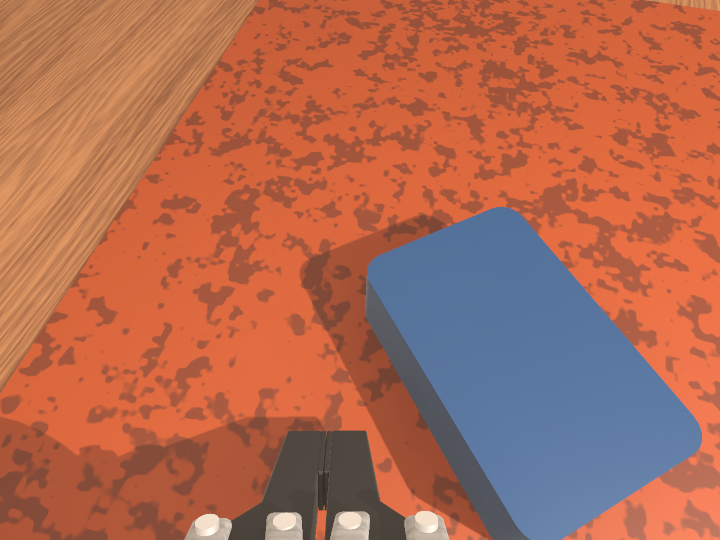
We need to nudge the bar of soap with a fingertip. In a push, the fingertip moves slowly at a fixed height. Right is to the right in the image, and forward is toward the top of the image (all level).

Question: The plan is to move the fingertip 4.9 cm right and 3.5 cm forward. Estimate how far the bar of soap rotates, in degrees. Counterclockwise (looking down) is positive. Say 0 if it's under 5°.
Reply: -19

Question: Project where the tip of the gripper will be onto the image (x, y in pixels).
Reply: [483, 335]

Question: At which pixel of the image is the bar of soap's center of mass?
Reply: [507, 361]
